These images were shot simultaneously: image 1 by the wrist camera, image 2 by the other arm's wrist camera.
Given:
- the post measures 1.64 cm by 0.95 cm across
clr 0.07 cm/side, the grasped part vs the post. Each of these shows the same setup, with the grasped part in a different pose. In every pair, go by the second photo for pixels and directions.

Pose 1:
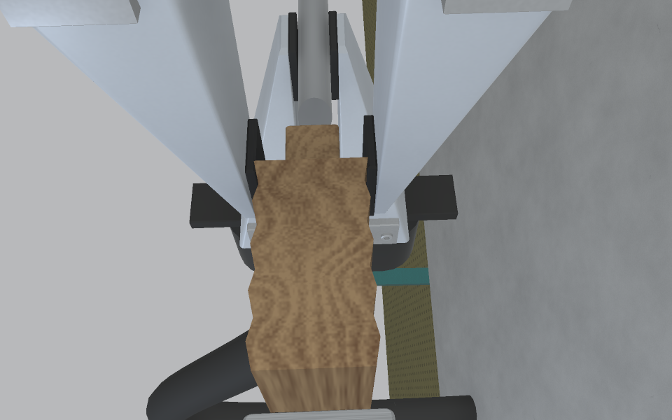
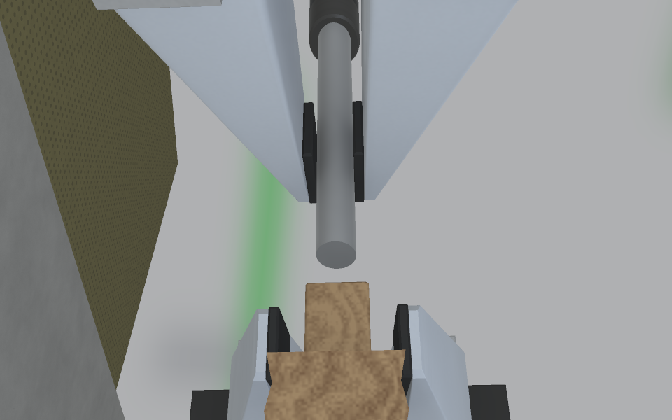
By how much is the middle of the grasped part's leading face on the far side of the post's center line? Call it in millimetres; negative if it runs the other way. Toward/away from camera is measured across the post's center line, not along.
-0.2
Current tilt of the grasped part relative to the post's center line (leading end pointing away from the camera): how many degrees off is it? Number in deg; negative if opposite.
0

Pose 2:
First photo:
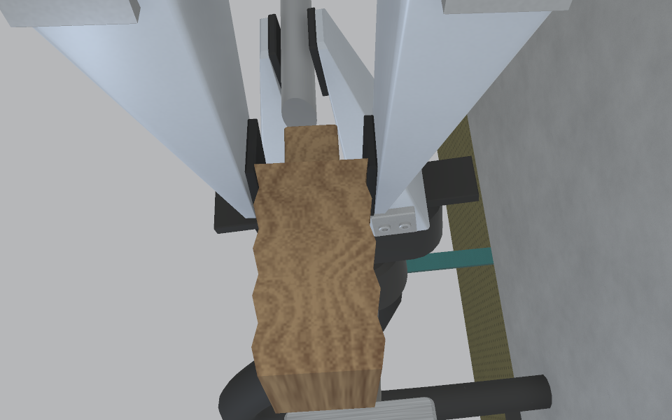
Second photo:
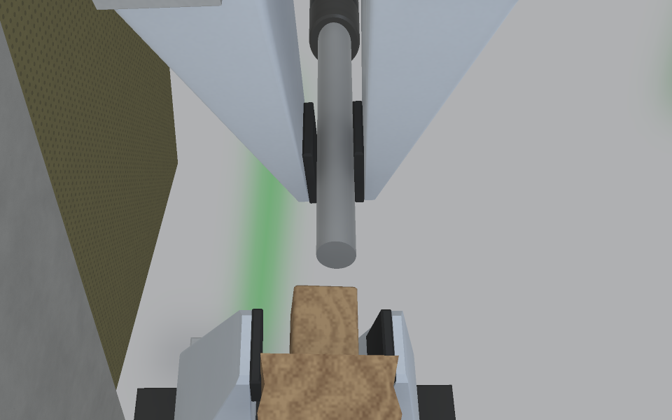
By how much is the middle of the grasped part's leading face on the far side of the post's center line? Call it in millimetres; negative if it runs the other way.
0.2
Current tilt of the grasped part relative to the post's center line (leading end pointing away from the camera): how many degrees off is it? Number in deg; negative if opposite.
1

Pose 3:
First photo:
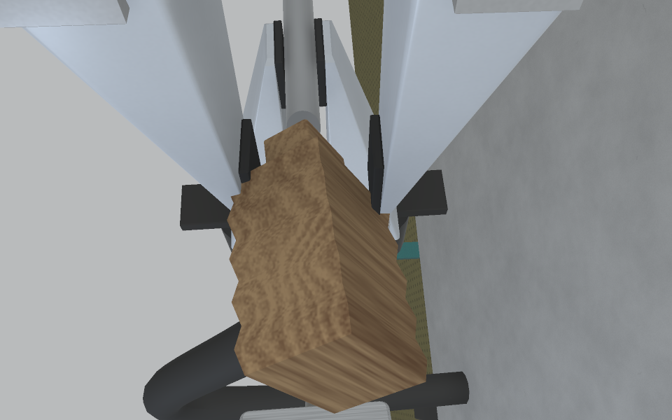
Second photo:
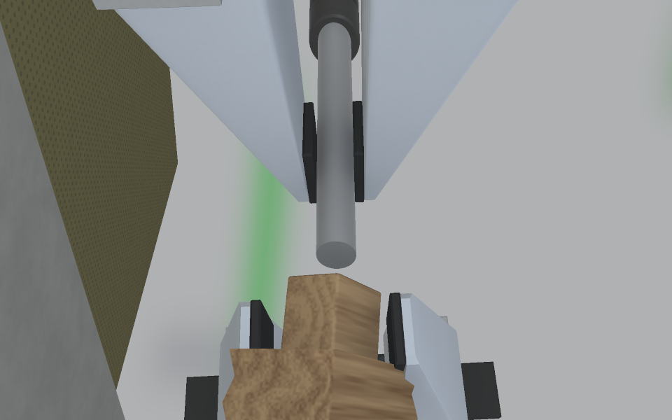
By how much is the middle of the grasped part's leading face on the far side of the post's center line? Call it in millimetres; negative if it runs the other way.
0.2
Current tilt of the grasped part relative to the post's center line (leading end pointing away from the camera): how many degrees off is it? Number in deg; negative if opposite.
-8

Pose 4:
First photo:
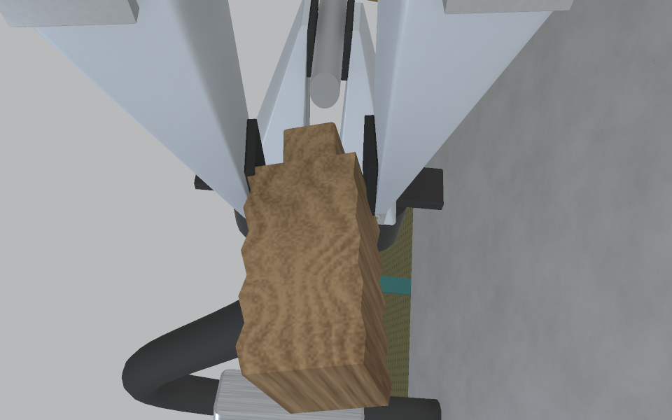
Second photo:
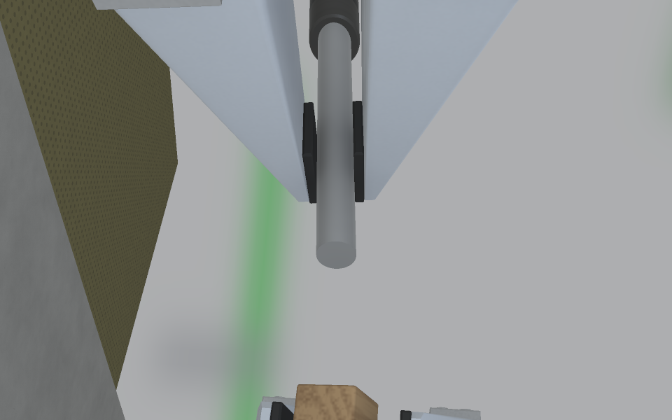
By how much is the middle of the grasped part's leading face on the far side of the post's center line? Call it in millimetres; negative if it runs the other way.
10.4
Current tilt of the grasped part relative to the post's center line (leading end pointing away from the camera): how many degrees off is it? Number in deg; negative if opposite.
0

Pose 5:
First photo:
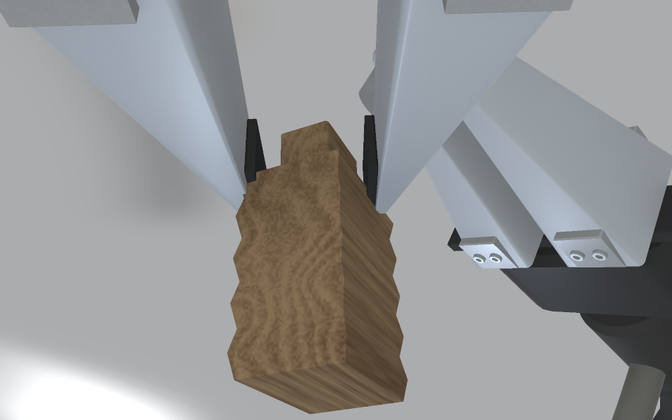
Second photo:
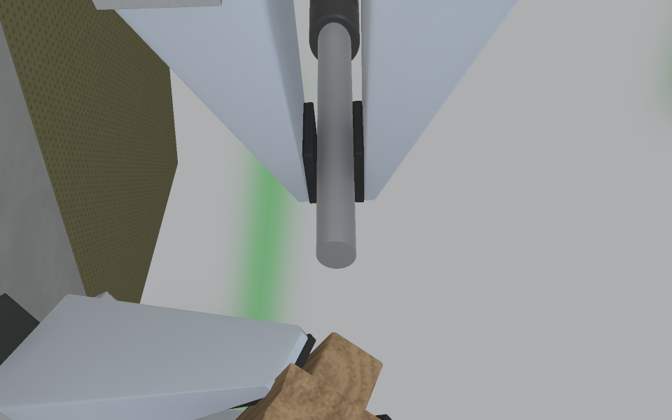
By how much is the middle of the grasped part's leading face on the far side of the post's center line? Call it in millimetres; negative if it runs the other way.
8.9
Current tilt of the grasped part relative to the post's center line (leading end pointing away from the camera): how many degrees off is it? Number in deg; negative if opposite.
20
